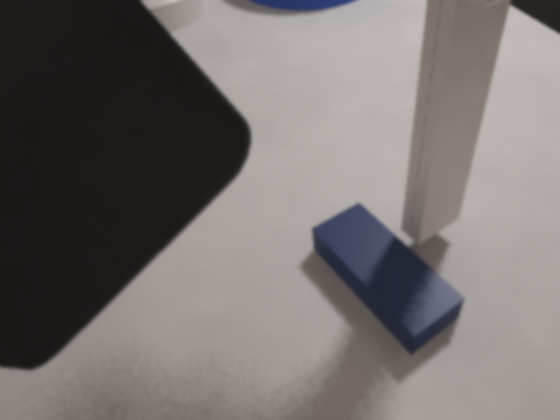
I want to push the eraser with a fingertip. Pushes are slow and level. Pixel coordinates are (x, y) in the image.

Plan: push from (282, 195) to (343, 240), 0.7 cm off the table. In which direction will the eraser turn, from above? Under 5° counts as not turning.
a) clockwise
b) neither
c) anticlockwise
b
